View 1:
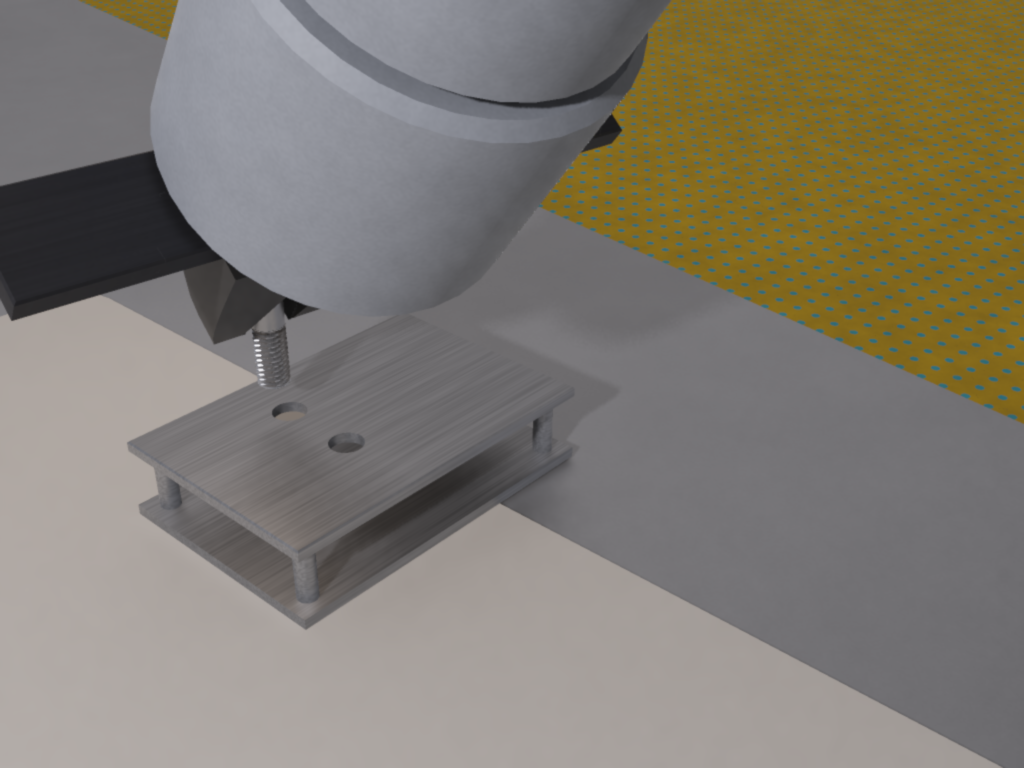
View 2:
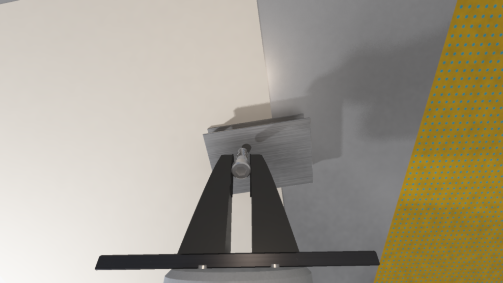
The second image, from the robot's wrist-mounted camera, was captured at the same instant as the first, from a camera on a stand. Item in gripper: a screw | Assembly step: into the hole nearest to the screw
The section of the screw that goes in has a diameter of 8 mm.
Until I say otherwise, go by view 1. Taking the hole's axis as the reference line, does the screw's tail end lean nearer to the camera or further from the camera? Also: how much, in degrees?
0 degrees
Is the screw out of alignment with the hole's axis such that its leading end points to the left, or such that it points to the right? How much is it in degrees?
0 degrees
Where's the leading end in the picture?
[274, 381]
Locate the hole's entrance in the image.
[289, 411]
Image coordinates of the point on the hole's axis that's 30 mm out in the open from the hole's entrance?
[278, 299]
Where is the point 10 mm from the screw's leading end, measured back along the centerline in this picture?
[270, 343]
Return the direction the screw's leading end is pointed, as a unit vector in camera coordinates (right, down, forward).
[0.00, 0.86, 0.51]
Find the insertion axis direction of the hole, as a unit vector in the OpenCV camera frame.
[0.00, 0.86, 0.51]
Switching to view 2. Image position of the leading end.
[242, 152]
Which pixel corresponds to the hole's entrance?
[246, 148]
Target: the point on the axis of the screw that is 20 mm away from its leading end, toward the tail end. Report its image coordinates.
[241, 163]
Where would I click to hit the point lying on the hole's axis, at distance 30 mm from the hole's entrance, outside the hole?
[245, 164]
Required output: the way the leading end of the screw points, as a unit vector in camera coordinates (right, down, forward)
[-0.02, -0.33, 0.94]
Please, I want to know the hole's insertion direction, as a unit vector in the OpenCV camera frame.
[-0.02, -0.33, 0.94]
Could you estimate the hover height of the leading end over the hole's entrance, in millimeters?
9.3
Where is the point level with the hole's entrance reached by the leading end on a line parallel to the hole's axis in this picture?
[242, 147]
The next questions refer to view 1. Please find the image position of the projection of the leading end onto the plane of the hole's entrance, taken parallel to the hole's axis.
[278, 414]
